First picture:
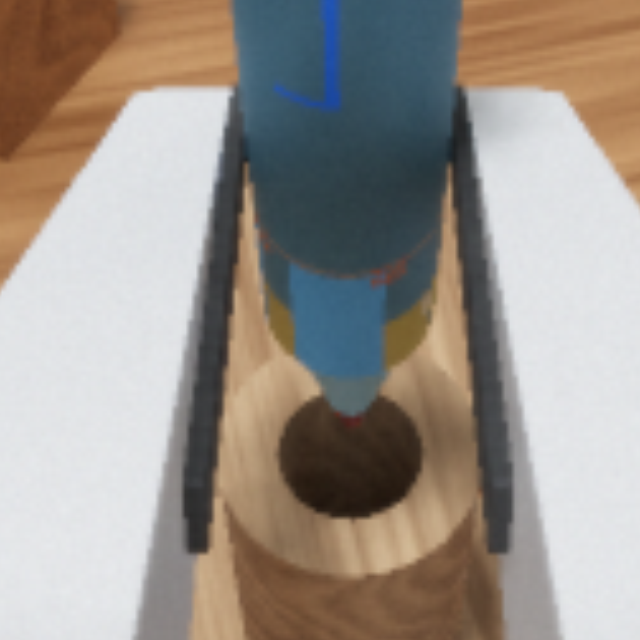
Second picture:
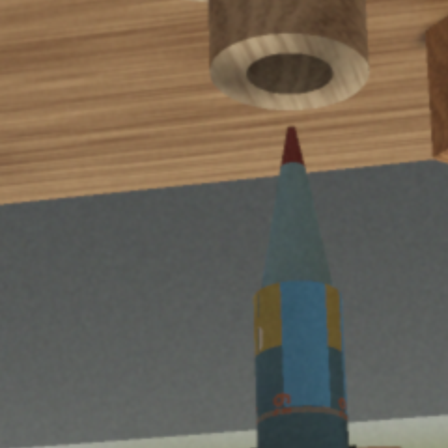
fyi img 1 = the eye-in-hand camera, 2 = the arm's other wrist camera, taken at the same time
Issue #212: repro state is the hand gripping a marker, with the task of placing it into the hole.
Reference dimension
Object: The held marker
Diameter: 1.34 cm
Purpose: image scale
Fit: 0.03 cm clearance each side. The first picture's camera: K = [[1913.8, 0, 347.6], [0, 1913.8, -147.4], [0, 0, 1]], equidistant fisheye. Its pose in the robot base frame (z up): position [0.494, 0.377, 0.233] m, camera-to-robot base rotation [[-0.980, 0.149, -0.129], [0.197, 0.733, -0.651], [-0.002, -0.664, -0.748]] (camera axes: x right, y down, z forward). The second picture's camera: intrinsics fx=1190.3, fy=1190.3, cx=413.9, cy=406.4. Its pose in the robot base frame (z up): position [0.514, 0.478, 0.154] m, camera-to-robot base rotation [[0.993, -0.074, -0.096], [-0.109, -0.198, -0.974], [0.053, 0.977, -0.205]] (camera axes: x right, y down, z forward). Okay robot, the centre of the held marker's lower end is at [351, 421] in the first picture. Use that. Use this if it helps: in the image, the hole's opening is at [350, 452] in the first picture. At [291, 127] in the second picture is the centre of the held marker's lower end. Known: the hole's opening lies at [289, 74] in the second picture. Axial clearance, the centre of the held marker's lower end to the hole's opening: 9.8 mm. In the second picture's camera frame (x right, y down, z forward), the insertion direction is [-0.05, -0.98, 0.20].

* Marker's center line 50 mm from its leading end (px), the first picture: [348, 180]
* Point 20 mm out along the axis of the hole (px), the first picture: [350, 361]
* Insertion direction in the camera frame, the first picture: [0.00, 0.66, 0.75]
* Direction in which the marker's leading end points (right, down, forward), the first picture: [0.00, 0.59, 0.81]
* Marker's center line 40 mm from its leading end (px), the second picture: [300, 365]
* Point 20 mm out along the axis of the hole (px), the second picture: [293, 190]
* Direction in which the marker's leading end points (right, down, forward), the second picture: [-0.06, -0.95, 0.29]
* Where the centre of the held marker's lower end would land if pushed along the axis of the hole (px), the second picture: [289, 71]
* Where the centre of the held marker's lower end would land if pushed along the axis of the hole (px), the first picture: [351, 463]

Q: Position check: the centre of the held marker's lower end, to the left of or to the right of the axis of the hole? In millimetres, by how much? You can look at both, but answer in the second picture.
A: Left, 0.1 mm

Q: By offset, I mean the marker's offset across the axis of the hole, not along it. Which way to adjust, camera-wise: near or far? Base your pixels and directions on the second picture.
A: Far.

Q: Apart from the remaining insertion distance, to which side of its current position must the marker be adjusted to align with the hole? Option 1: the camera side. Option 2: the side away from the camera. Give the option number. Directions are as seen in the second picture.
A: 2

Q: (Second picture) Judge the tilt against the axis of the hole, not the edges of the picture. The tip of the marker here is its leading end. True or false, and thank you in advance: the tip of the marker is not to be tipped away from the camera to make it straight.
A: True

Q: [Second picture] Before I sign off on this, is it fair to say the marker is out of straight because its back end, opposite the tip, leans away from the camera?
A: No
